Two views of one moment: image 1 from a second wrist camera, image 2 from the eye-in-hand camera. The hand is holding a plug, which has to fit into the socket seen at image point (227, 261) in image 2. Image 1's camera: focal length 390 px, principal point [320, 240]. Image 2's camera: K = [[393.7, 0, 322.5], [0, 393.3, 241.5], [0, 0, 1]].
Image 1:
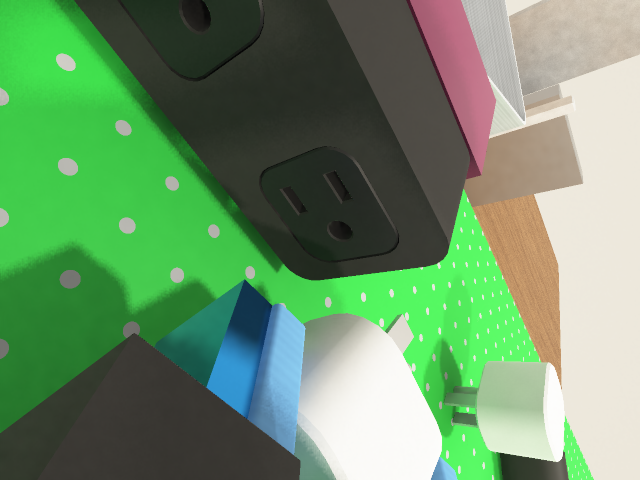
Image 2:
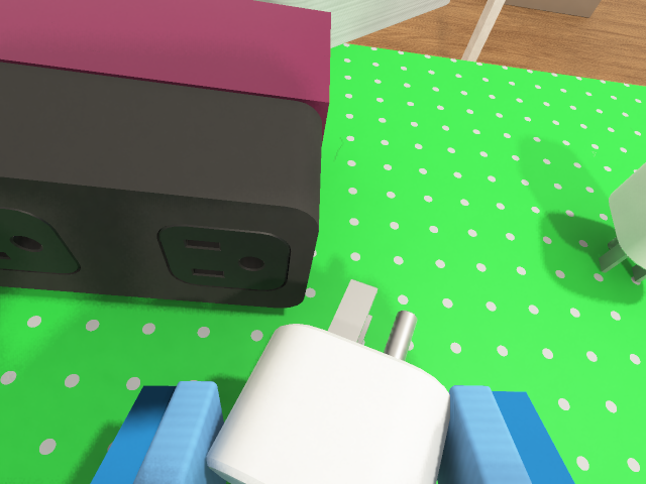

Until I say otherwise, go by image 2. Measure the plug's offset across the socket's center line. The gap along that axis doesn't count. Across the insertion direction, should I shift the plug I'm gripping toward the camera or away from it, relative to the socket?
I should shift it toward the camera.
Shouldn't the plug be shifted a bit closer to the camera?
Yes
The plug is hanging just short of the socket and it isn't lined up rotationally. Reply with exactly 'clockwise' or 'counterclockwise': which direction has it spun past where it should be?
counterclockwise
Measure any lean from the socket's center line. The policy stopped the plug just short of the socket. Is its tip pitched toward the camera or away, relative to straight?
Its tip is pitched away from the camera.
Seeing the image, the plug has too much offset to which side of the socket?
The right
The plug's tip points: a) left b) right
b
